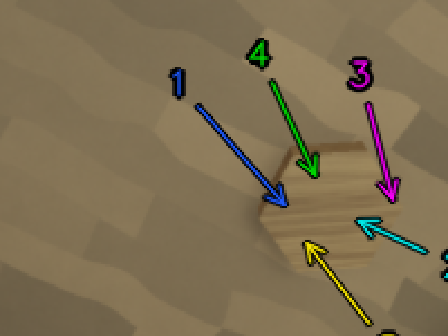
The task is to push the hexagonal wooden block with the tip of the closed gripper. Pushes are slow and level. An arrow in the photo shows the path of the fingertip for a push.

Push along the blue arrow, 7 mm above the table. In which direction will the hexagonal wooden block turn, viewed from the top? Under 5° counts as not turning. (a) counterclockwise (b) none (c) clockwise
a
